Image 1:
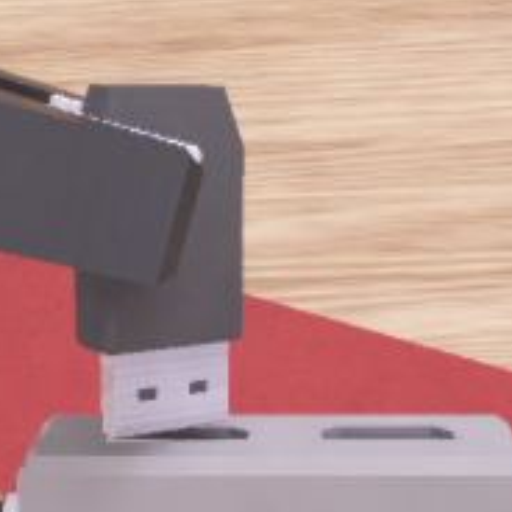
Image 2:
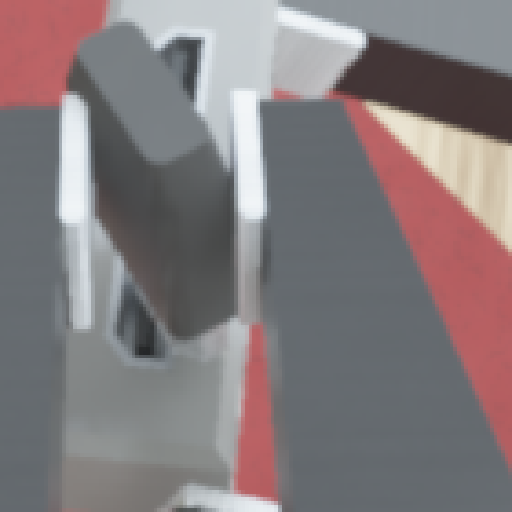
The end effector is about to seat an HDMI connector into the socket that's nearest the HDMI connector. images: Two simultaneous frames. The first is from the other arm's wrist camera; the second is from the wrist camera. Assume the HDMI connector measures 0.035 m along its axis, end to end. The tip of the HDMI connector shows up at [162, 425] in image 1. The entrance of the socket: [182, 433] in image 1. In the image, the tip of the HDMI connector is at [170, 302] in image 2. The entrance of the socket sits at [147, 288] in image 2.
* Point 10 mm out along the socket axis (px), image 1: [180, 343]
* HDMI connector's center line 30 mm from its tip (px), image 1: [158, 135]
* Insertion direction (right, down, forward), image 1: [0.00, 0.94, 0.34]
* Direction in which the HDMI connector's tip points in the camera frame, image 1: [-0.01, 0.96, 0.29]
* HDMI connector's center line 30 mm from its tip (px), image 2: [146, 124]
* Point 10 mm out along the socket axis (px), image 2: [144, 236]
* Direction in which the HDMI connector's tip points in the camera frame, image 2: [0.08, 0.59, 0.80]
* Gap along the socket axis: 1.6 mm
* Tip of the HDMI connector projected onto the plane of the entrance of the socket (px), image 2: [171, 310]
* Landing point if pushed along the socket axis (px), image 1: [162, 440]
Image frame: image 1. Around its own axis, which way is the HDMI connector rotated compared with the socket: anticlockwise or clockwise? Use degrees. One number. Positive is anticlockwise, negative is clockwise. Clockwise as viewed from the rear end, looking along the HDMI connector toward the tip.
36
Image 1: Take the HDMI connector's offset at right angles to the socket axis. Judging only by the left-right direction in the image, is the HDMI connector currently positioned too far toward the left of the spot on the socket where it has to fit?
Yes
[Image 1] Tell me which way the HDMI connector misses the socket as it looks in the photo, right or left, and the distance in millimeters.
Left, 2.2 millimeters
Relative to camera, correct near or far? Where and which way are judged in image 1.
Far
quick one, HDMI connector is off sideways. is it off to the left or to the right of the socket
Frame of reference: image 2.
to the right
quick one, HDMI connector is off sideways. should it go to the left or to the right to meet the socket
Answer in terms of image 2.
to the left
